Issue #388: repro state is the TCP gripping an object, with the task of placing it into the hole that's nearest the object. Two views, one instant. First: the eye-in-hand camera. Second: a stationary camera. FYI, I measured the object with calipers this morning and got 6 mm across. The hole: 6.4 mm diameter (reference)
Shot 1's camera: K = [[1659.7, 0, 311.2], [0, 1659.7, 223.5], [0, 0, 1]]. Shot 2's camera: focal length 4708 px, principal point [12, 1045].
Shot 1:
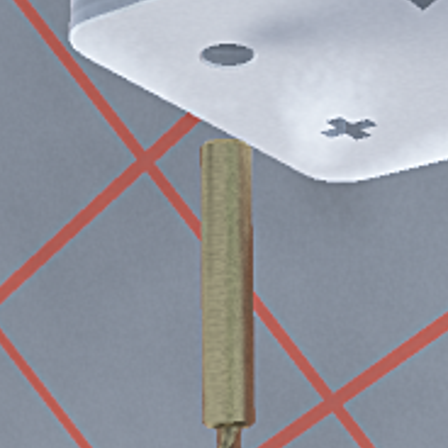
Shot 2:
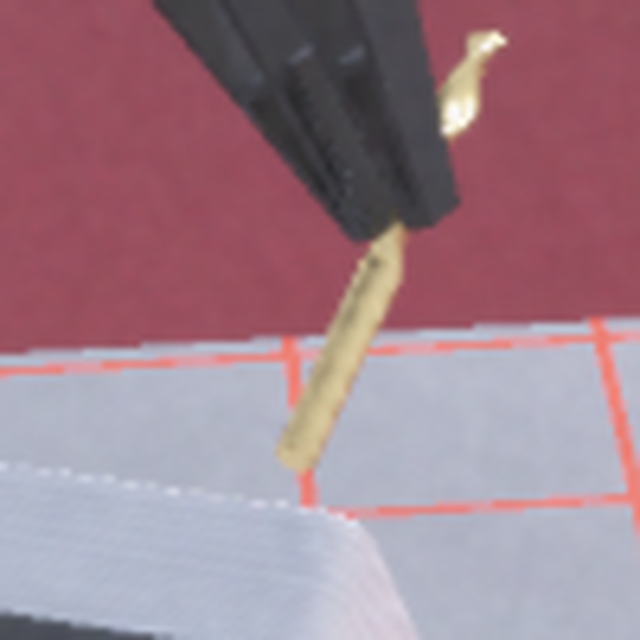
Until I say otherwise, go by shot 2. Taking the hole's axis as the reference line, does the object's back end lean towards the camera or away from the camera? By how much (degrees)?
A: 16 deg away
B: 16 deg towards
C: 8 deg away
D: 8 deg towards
C
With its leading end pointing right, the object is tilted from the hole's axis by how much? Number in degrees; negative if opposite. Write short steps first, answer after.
Leading end at [294, 461]
50 mm back along its center line: [426, 171]
If it were straight, that would be at [382, 132]
The difference has a component of 53.0 px right
At about 7.27 px/mm, that's 53.0 / 7.27 = 7.3 mm
Its back end leans asin(7.3 / 50) = 8° that way, so its leading end points left
Answer: -8
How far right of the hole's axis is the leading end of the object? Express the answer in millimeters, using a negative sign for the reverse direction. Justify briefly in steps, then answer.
Leading end at [294, 461], hole at [282, 549]
Gap along the axis ≈ 12.1 mm
Pushed straight in, it lands at [272, 542]
Its miss has a component of 11.9 px left
Scale that way ≈ 7.46 px/mm
Offset = 11.9 / 7.46 = 1.6 mm
Answer: -1.6
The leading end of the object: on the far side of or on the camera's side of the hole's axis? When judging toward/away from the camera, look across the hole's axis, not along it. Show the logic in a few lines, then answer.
Shot 2: leading end at [294, 461], hole at [282, 549]
Shot 1: leading end at [225, 142], hole at [228, 56]
Let g be the gap along the axis, d the offset away from shot 2's camera, and s the offset to the right in shot 2
s ≈ -1.6 mm
In shot 2 it looks 11.8 mm out along the axis: 0.94 g - 0.34 d = 11.8
In shot 1 it looks -0.2 mm across the axis (right is positive): 0.81 d - 0.58 s = -0.2
Solving: g = 12.0 mm, d = -1.4 mm
Answer: camera's side
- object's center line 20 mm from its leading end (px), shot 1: [227, 313]
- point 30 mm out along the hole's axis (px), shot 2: [336, 348]
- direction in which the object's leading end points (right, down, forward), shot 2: [-0.39, 0.85, -0.35]
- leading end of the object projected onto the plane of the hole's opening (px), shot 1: [226, 49]
